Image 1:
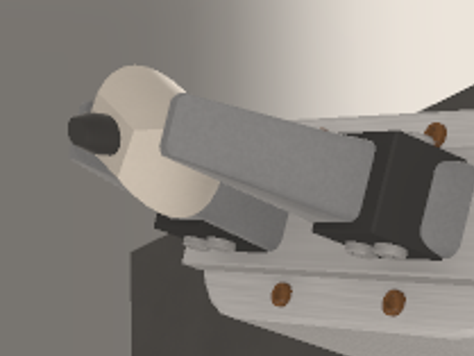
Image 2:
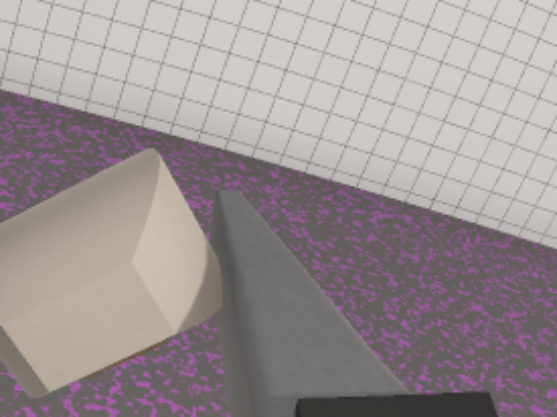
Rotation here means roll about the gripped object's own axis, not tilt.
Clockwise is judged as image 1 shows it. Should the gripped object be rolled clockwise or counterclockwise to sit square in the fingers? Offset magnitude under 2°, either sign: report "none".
Counterclockwise
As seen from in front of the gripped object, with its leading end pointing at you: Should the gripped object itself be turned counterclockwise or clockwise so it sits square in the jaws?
Counterclockwise
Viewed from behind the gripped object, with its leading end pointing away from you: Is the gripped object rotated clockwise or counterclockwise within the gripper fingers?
Counterclockwise
